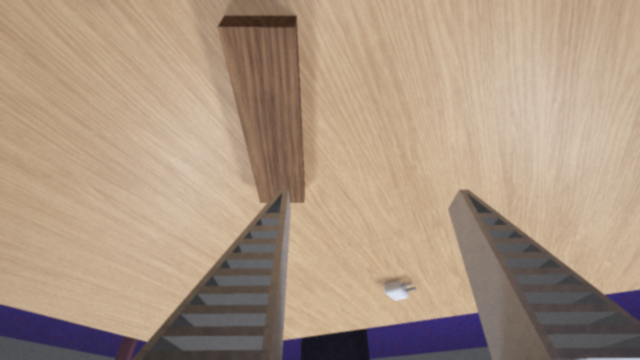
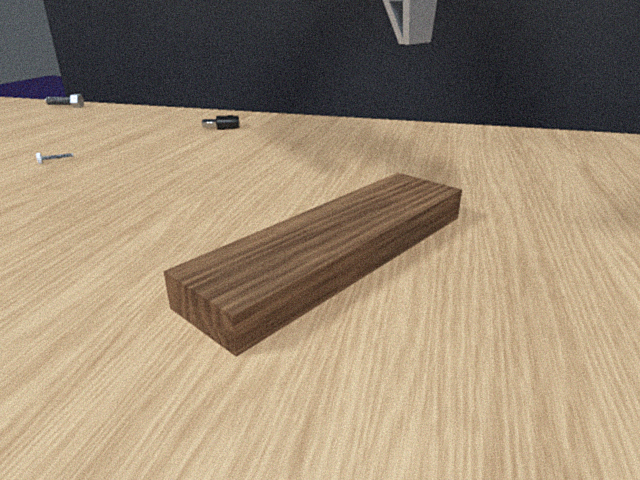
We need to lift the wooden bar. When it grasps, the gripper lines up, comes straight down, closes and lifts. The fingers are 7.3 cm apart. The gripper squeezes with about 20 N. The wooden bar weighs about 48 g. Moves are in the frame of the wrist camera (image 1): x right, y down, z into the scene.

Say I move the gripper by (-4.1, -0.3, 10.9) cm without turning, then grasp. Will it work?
Yes

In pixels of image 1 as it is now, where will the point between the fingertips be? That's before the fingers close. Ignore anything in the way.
(298, 186)

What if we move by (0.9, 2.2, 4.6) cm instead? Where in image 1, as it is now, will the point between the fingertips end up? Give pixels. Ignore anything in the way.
(373, 231)

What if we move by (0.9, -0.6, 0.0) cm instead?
(392, 187)

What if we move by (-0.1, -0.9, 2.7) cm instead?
(359, 179)

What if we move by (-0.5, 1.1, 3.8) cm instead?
(351, 214)

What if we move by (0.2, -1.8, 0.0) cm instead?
(376, 160)

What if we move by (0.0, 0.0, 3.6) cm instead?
(360, 195)

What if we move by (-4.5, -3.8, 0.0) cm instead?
(270, 114)

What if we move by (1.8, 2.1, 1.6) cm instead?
(402, 238)
